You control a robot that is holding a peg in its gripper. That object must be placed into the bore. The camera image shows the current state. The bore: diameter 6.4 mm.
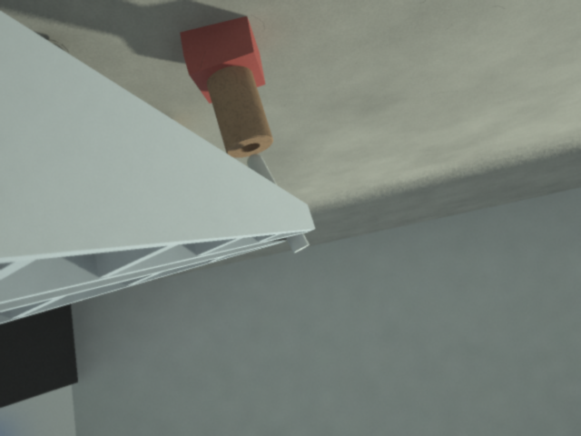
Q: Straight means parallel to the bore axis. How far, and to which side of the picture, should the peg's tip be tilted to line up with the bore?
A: 11° to the right
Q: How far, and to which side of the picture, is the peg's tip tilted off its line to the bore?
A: 11° to the left
